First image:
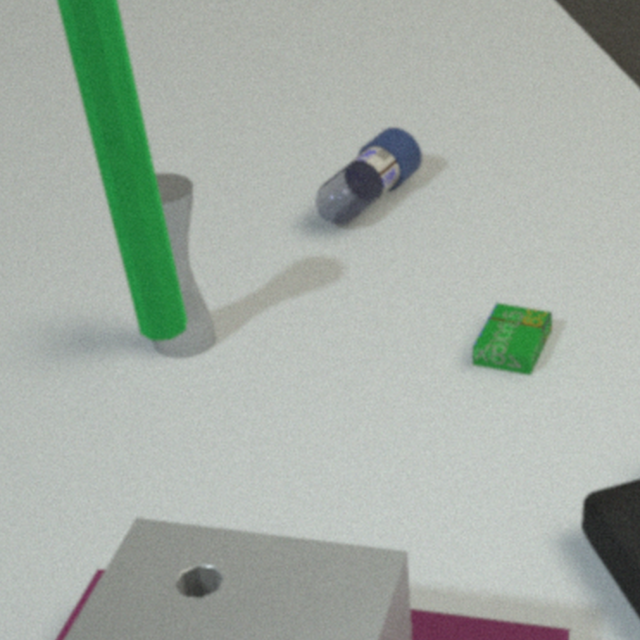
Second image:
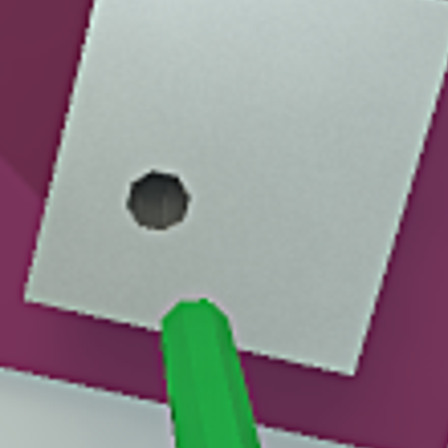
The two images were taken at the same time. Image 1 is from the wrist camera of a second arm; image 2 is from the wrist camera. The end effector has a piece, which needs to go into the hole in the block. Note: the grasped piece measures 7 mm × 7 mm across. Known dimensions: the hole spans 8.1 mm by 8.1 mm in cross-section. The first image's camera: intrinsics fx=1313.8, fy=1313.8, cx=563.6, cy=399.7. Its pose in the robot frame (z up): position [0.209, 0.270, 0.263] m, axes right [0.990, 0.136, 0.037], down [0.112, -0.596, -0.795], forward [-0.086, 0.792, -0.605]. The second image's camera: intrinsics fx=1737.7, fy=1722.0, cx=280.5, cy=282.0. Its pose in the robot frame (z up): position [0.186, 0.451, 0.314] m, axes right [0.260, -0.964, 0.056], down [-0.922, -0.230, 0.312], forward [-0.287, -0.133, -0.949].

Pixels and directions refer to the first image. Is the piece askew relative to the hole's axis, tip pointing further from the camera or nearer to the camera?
Further
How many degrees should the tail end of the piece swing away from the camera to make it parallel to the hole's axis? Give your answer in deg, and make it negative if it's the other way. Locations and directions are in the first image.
3
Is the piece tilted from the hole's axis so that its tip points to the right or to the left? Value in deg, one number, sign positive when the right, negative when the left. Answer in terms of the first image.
2
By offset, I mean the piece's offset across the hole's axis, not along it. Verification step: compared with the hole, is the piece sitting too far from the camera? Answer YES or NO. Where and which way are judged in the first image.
NO
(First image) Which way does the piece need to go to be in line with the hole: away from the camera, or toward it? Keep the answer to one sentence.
It needs to go away from the camera.
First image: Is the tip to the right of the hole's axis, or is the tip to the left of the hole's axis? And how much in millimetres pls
2 mm right
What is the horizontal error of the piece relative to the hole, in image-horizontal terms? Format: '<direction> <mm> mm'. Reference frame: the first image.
right 2 mm
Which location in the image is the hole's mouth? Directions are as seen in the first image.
[199, 581]
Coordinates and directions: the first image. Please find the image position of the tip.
[164, 326]
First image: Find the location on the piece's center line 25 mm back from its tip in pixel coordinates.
[132, 192]
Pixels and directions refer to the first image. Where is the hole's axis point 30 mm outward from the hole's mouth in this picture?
[177, 459]
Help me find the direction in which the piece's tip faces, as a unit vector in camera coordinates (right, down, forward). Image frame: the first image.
[-0.01, 0.75, 0.66]
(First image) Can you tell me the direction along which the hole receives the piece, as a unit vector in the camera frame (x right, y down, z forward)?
[-0.04, 0.80, 0.60]
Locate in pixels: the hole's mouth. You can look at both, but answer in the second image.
[158, 201]
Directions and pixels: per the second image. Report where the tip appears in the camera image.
[194, 331]
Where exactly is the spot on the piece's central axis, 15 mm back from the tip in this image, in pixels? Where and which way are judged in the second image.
[205, 387]
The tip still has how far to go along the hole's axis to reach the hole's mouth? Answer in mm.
61 mm
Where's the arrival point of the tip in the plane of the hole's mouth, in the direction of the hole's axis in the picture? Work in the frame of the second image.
[190, 182]
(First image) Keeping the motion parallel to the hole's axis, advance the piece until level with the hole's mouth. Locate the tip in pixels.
[212, 597]
